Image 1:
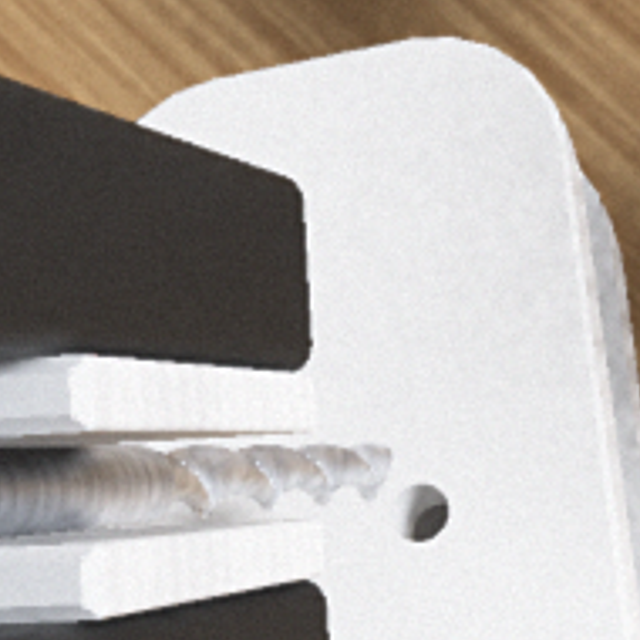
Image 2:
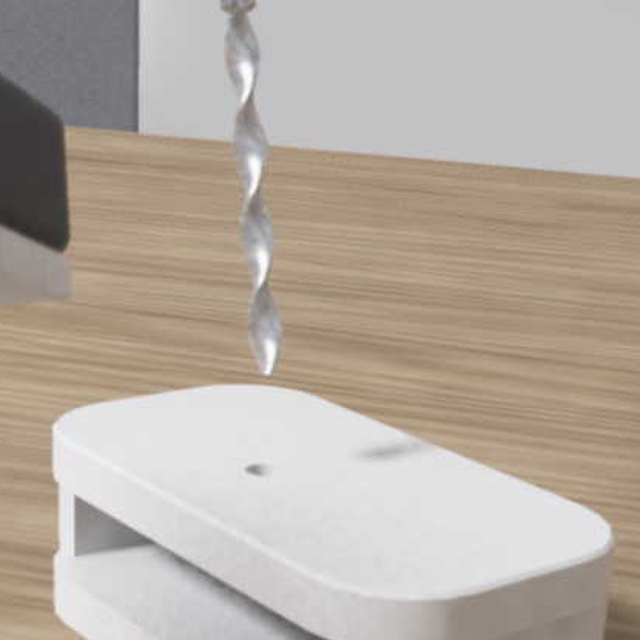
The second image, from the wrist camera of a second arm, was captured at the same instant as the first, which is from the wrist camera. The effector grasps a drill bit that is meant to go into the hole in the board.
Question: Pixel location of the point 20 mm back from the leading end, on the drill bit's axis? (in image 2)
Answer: (250, 151)

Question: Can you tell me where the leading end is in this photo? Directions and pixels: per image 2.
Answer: (268, 373)

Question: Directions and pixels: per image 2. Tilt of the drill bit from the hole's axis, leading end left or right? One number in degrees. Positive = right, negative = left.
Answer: 7

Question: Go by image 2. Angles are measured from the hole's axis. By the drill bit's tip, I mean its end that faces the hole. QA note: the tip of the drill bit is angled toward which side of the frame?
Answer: Right

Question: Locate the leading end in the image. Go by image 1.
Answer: (375, 471)

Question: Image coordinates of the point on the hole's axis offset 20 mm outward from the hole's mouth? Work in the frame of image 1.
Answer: (316, 417)

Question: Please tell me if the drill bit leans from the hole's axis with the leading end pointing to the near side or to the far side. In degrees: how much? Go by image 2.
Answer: 15° to the near side

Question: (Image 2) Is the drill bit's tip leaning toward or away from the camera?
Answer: It's leaning toward the camera.

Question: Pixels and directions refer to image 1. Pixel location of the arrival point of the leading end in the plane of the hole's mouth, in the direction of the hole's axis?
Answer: (419, 512)

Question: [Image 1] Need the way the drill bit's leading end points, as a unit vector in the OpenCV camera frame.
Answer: [0.18, -0.03, 0.98]

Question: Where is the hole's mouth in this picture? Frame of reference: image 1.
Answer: (420, 512)

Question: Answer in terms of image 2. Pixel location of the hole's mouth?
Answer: (264, 470)

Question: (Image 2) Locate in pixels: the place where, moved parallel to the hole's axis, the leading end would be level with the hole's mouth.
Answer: (264, 469)

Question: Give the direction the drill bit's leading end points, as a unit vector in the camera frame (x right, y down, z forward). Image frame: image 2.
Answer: [0.08, 0.99, 0.13]

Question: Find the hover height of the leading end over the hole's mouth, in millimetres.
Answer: 9.4

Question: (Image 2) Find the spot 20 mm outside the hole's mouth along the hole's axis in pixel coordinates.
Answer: (273, 258)

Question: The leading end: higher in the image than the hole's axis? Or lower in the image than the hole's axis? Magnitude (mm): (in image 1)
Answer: 0.0 mm

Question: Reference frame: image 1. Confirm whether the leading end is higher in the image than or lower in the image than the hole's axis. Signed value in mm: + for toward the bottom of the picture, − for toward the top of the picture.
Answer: 0.0
